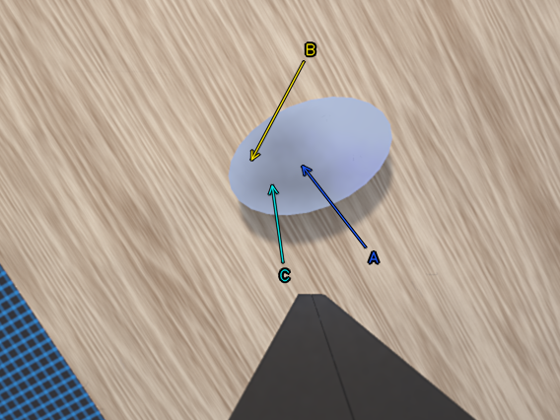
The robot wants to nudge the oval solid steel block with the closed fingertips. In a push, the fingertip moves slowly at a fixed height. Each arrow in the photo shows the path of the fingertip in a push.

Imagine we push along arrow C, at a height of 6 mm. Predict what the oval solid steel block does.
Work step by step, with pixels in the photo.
The push goes from [282, 262] to [272, 185].
In the photo, it goes mostly up.
The center of mass is at [308, 156].
The push's line passes left of the center of mass.
Pushing up, left of the center of mass, turns it clockwise.
Answer: It slides, and turns clockwise by about 15° (seen from above).
